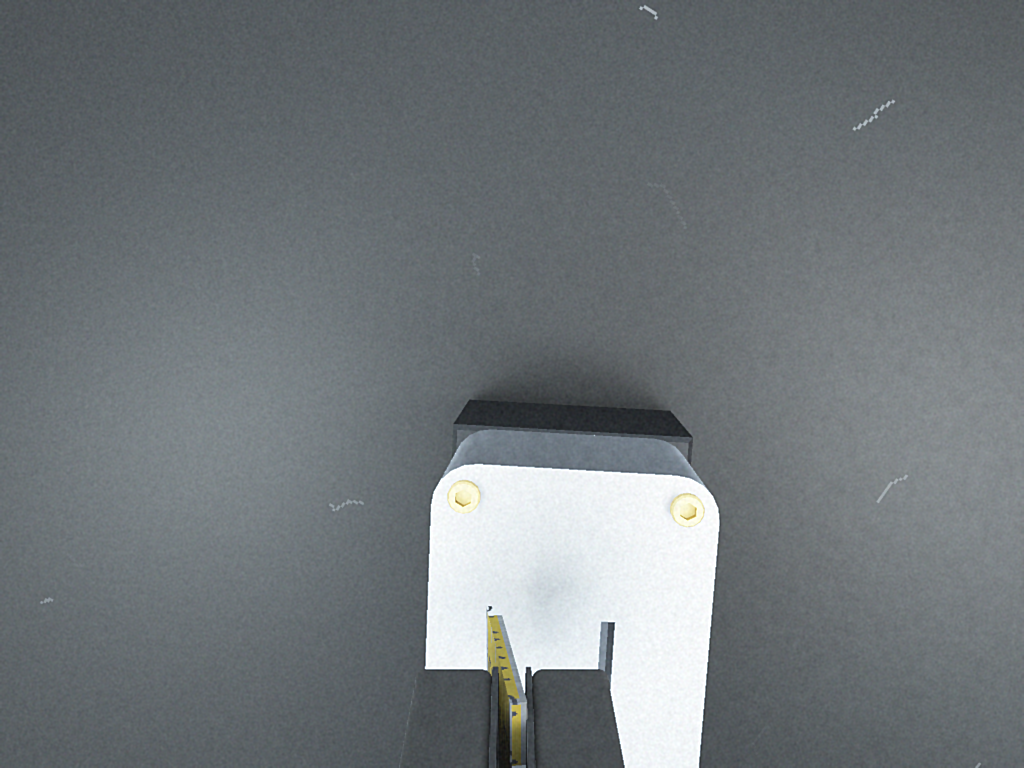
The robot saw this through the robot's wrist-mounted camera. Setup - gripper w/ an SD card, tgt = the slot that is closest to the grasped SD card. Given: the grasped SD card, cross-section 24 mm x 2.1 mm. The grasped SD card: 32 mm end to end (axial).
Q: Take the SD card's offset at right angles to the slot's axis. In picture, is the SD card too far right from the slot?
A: No
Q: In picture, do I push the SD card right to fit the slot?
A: Yes
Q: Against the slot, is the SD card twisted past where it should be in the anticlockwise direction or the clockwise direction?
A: anticlockwise
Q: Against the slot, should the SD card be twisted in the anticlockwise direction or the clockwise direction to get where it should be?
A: clockwise
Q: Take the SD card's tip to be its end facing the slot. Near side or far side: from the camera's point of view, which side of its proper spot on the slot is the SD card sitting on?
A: Near side
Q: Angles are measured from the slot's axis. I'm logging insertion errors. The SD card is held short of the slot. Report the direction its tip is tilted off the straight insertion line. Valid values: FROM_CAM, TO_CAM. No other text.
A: FROM_CAM
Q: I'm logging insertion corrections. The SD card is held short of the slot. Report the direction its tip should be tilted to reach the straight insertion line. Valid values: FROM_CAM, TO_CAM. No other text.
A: TO_CAM
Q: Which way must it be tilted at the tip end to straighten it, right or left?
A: right
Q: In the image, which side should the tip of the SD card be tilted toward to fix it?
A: Right
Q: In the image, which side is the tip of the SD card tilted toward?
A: Left
